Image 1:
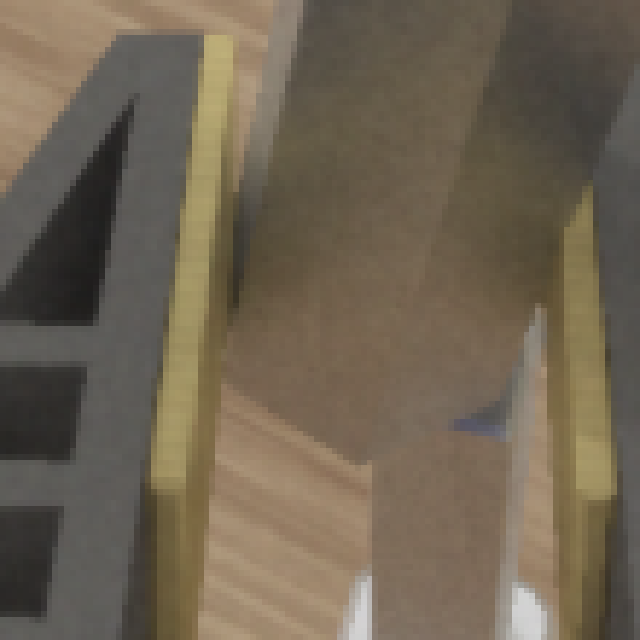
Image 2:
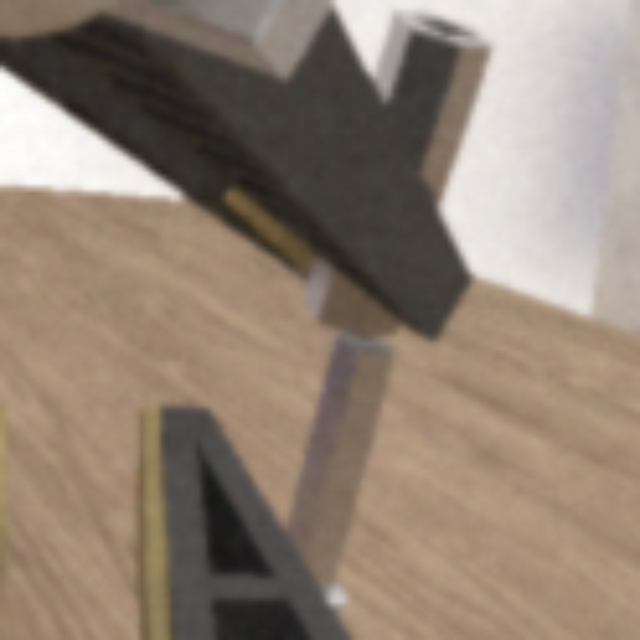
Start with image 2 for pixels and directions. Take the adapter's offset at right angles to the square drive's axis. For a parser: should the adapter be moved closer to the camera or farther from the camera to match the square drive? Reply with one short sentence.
It should be moved closer to the camera.
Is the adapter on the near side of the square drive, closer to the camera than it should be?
No
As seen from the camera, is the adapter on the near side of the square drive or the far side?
far
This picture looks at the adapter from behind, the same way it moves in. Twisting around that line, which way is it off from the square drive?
Counterclockwise.
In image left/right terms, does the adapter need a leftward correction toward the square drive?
No
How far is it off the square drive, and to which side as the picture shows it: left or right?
2.9 mm to the left
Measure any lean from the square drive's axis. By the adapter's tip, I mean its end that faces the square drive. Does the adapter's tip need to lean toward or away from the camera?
It needs to lean toward the camera.
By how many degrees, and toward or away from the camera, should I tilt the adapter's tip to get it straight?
6 degrees, toward the camera.
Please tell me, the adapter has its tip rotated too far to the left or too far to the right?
Too far to the left.
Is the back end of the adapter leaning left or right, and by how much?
Right, 4°
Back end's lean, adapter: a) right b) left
a
